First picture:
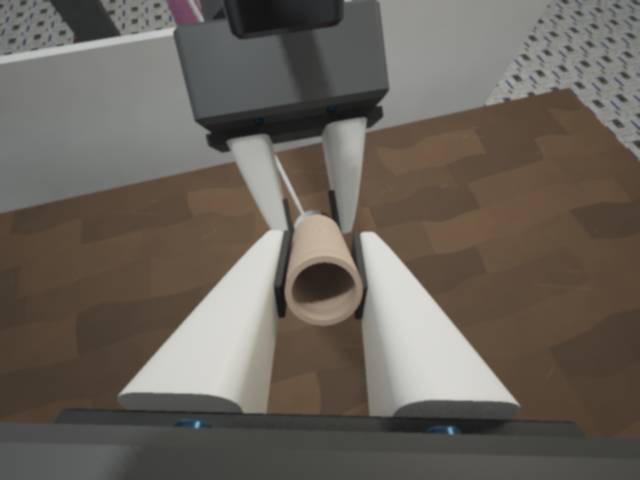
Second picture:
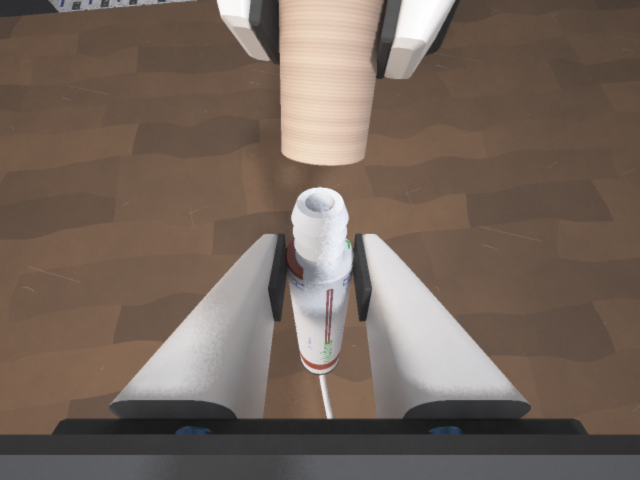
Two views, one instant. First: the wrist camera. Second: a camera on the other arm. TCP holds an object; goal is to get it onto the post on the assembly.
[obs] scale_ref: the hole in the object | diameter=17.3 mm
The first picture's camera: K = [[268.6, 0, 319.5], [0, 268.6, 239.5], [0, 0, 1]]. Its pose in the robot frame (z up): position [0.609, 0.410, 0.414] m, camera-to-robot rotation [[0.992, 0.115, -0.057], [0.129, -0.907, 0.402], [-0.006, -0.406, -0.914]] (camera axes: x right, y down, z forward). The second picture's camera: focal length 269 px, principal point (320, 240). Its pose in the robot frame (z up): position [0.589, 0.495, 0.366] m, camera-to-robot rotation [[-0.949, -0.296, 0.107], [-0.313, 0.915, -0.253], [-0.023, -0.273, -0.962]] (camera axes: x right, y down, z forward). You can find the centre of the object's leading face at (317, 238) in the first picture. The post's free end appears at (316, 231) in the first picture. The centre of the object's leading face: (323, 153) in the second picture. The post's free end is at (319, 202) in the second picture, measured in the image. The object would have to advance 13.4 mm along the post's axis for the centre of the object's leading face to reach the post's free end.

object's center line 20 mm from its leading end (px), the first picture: (319, 254)
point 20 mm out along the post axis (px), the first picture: (318, 231)
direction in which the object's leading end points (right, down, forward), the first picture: [-0.05, -0.31, 0.95]
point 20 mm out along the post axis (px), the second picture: (319, 134)
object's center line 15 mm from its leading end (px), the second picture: (327, 84)
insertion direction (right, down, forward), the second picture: [0.00, 0.66, 0.75]
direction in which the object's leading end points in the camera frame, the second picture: [-0.06, 0.84, 0.54]
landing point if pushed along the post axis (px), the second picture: (322, 195)
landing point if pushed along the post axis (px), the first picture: (315, 237)

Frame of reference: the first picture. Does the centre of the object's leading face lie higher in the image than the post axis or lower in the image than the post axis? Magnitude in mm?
3.1 mm lower

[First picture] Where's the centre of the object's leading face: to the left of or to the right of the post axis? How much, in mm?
0.2 mm left

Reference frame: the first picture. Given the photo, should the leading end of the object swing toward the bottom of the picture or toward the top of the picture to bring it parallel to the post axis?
down

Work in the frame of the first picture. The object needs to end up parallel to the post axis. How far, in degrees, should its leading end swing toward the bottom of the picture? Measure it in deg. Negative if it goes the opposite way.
16.3

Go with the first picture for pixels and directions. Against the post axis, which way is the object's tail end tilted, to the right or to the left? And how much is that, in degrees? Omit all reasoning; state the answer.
0.3° left

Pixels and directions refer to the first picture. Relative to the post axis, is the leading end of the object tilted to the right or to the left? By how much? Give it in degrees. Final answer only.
0.3° right
